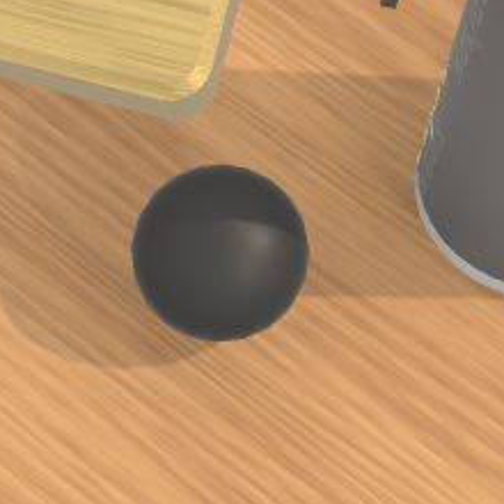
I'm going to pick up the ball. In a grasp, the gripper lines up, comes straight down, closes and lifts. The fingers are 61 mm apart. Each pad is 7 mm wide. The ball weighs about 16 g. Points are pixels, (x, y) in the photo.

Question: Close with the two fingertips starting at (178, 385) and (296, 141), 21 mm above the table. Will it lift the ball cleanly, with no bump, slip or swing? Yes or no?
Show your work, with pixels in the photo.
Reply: Way in: clear.
The fingers overlap it by 15 mm from their tips.
Width at the pads: 35 mm
Once gripped, the pads press on it about 15° from head-on.
Weight: about 16 g
Center of mass: (219, 253), 5 mm horizontally from the middle of where it's gripped
The pads can hold that.
Answer: Yes
